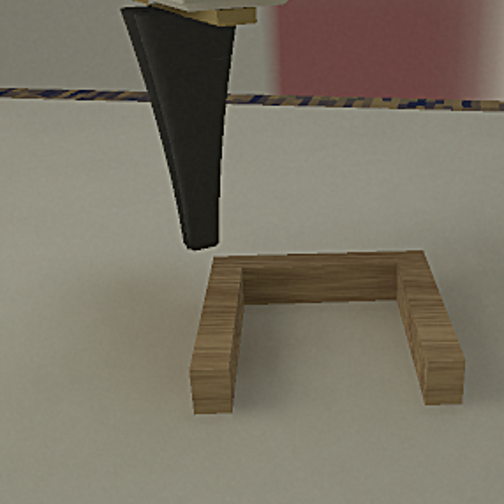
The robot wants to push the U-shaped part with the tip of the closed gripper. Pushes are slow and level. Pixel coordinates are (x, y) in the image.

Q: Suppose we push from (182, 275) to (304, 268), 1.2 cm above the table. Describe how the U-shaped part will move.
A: It slides, and turns clockwise by about 25° (seen from above).
